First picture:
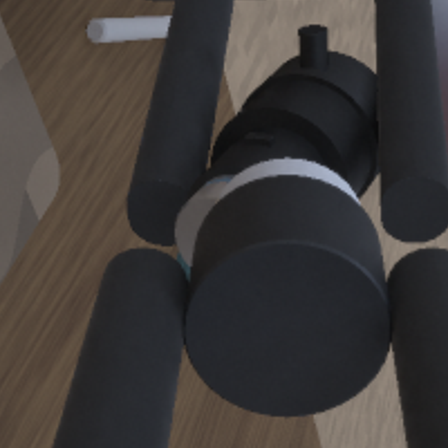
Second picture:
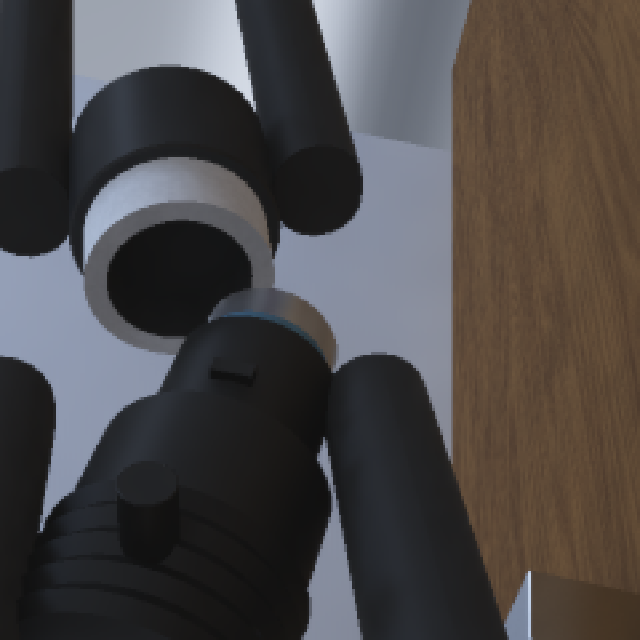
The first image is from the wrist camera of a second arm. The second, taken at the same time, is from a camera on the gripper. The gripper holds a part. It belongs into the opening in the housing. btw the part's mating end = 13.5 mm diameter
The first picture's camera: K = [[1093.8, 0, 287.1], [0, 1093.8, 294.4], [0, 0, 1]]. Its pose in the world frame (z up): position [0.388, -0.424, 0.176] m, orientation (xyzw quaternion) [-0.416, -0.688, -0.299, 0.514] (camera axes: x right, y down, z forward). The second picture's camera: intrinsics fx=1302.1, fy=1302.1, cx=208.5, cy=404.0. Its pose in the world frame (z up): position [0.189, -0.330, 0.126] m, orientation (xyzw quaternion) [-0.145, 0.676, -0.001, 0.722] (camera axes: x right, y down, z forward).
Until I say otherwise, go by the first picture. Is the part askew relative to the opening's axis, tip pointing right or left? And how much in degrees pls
21° left

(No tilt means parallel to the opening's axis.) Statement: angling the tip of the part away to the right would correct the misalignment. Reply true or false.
true

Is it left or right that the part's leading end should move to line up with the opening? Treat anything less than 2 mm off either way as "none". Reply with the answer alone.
Right

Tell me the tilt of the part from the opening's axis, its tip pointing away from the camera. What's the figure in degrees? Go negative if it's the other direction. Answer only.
3

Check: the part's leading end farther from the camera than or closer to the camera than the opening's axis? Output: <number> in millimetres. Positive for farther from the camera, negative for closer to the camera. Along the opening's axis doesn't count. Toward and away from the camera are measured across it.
5.0

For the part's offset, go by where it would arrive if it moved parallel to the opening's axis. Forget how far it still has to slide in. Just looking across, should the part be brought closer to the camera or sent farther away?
closer

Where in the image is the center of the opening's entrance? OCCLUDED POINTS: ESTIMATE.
(287, 229)

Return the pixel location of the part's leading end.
(219, 243)

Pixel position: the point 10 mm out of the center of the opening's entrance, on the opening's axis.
(287, 194)

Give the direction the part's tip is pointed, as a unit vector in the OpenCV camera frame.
[-0.36, 0.49, -0.80]

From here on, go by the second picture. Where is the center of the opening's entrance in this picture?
(179, 281)

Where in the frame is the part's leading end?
(273, 339)

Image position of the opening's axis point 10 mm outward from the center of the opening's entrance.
(185, 345)

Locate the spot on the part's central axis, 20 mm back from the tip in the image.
(216, 477)

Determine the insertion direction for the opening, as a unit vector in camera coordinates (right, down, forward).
[-0.07, -0.68, 0.73]

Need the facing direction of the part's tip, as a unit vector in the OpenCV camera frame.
[0.29, -0.65, 0.71]

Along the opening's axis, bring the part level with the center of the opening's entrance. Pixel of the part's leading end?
(267, 309)

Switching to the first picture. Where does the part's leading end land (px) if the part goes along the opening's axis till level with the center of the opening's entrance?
(217, 261)

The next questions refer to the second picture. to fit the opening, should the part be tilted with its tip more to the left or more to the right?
left

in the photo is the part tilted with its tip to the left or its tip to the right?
right

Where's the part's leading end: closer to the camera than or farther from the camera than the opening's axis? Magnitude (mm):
5.1 mm farther

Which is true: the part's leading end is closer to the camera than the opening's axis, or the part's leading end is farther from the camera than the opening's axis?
Farther
